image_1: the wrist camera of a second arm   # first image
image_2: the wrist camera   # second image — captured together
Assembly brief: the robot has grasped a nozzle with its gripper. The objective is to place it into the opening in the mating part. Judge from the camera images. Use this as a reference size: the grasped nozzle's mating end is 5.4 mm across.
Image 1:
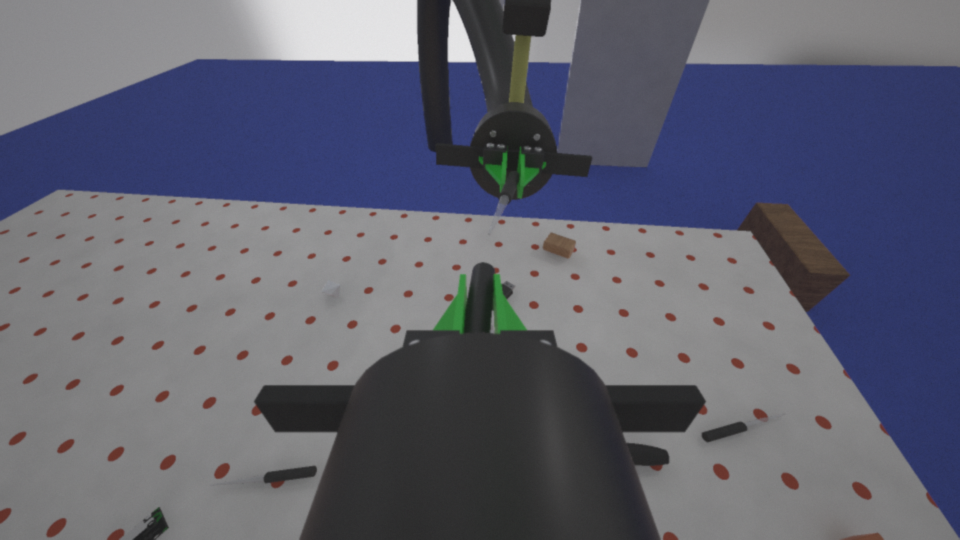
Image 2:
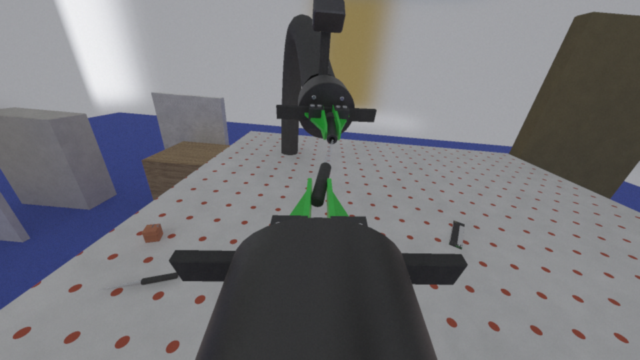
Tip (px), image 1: (489, 234)
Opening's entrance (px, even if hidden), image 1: (483, 271)
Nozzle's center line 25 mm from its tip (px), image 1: (498, 212)
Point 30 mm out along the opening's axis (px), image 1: (487, 238)
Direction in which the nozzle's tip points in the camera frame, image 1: [-0.23, 0.57, -0.79]
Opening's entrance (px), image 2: (332, 139)
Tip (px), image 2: (332, 140)
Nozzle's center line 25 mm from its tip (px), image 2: (329, 153)
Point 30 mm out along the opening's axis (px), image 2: (333, 154)
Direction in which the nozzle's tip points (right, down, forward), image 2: [0.16, -0.58, 0.80]
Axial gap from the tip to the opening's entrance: 19 mm
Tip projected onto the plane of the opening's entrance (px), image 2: (331, 131)
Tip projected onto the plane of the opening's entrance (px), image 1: (486, 255)
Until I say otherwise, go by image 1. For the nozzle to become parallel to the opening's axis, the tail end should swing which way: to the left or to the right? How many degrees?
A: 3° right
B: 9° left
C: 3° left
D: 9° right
B
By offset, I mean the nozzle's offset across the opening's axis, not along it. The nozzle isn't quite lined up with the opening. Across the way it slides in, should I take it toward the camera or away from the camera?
away
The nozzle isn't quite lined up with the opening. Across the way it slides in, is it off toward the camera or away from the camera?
toward
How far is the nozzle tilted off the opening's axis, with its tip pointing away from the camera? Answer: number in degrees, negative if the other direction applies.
1
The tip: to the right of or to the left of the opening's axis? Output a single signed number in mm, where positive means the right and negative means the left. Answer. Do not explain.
0
